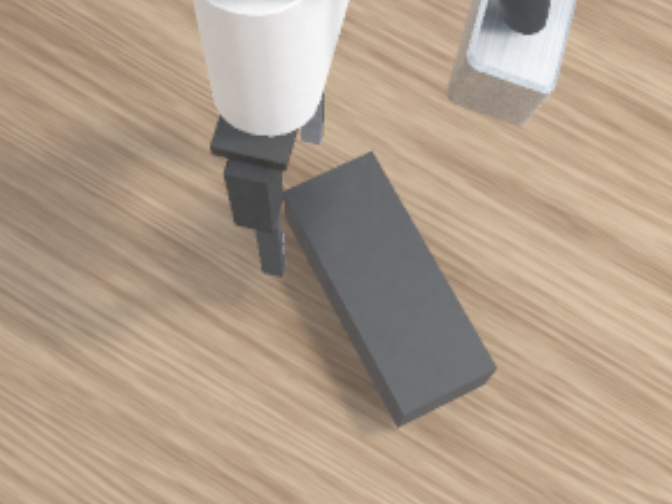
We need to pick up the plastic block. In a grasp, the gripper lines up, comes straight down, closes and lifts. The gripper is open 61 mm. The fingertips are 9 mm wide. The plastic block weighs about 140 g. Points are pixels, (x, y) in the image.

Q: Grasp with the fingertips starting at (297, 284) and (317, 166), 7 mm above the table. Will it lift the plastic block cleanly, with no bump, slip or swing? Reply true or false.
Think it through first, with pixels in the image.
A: Way in: clear.
The fingers overlap it by 22 mm from their tips.
They meet a corner or a slope.
That's too steep for friction to hold.
Answer: false
